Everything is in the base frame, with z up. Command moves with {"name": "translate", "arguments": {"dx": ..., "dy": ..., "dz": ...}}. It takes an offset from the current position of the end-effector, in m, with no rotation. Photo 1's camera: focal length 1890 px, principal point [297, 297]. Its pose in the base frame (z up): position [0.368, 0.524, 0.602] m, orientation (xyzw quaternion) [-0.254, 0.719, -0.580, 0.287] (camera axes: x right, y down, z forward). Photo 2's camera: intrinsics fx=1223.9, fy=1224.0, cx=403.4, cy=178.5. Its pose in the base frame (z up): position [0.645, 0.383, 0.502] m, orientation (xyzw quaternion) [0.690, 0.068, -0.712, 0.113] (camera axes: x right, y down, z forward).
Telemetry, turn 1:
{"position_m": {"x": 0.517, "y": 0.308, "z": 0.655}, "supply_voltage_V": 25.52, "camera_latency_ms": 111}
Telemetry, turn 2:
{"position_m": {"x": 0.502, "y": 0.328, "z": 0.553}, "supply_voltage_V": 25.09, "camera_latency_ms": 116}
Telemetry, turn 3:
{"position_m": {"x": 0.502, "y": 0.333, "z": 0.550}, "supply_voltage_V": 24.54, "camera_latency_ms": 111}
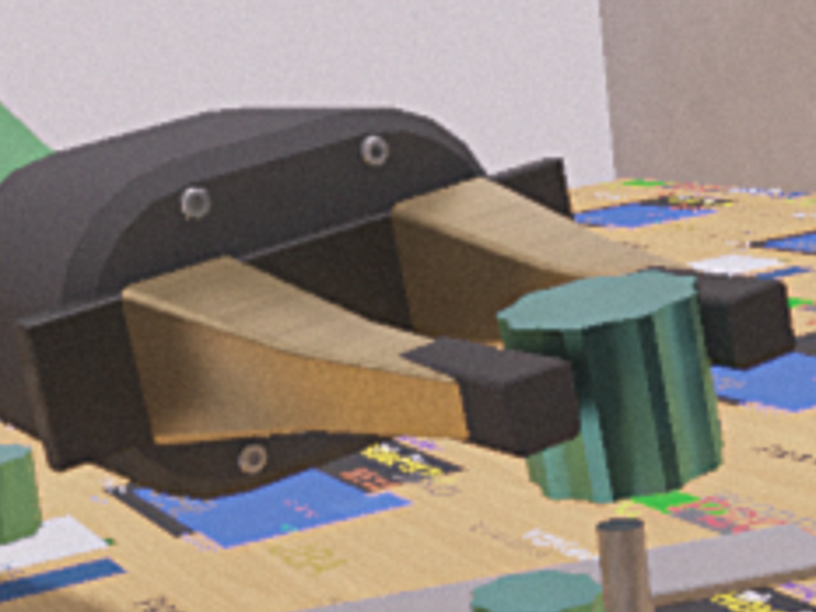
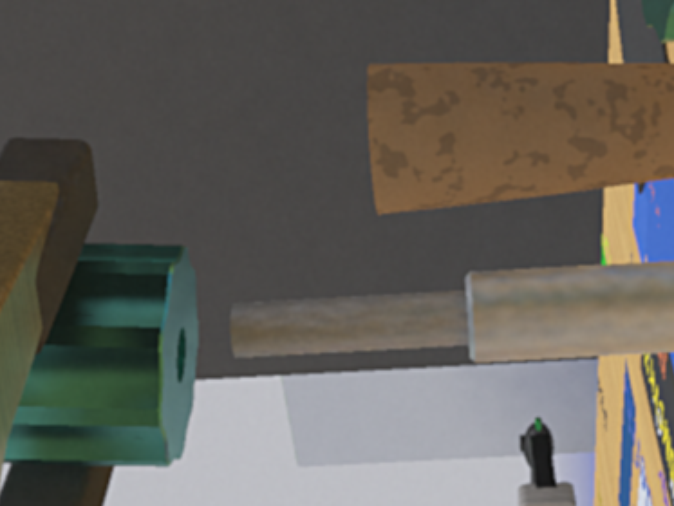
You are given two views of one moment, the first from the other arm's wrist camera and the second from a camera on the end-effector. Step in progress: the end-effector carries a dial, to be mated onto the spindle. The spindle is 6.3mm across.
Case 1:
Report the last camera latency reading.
111 ms
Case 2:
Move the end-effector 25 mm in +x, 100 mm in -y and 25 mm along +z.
{"name": "translate", "arguments": {"dx": 0.025, "dy": -0.100, "dz": 0.025}}
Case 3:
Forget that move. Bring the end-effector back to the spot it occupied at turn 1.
{"name": "translate", "arguments": {"dx": 0.015, "dy": -0.025, "dz": 0.105}}
